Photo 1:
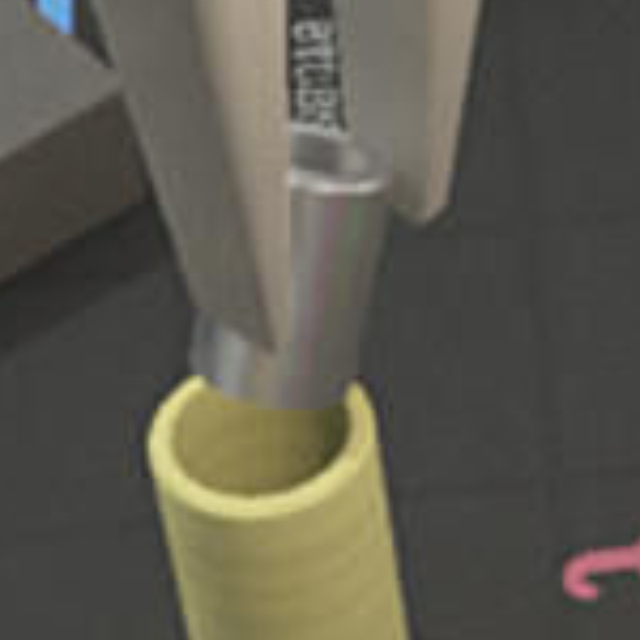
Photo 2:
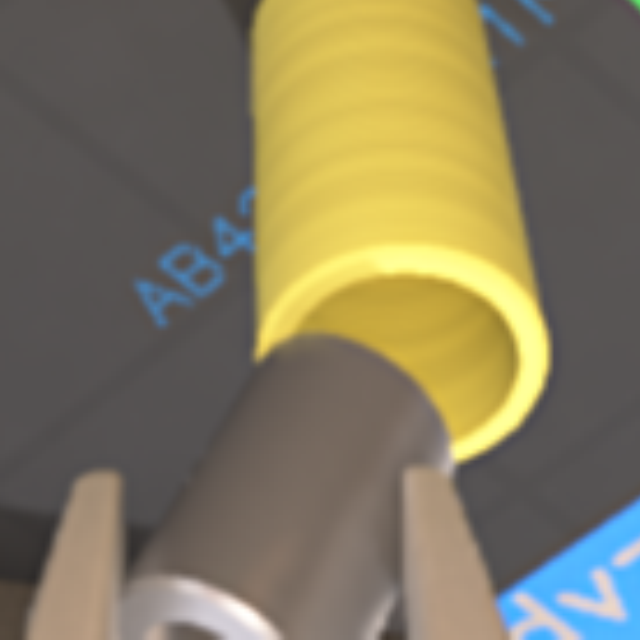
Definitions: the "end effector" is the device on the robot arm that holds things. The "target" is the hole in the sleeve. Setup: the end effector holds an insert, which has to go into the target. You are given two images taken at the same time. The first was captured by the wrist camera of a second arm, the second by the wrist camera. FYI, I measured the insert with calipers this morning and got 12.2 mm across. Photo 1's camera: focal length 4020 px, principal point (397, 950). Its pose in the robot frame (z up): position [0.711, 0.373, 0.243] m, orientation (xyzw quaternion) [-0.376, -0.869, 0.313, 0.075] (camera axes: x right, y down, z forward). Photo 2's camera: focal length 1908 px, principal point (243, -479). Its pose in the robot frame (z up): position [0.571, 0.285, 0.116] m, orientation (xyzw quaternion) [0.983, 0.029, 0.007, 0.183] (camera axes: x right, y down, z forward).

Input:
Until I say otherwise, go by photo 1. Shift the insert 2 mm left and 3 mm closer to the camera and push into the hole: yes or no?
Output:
No. Tilt the insert's back end 19° left and 19° closer to the camera, pivoting on its leading end. Then make that move, and push it straight in.
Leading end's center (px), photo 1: (271, 372)
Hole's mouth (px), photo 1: (260, 431)
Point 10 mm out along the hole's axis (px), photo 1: (242, 333)
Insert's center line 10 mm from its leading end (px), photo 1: (294, 248)
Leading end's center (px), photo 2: (352, 422)
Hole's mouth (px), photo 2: (402, 365)
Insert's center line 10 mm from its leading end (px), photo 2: (276, 562)
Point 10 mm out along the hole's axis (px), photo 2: (418, 512)
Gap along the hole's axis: 3 mm
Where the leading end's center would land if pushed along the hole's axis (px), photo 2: (349, 382)
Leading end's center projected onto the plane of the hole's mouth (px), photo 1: (276, 400)
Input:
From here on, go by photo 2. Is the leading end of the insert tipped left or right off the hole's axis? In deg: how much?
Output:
27° right
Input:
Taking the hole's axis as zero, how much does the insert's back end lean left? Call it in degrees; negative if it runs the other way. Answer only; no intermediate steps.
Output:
27
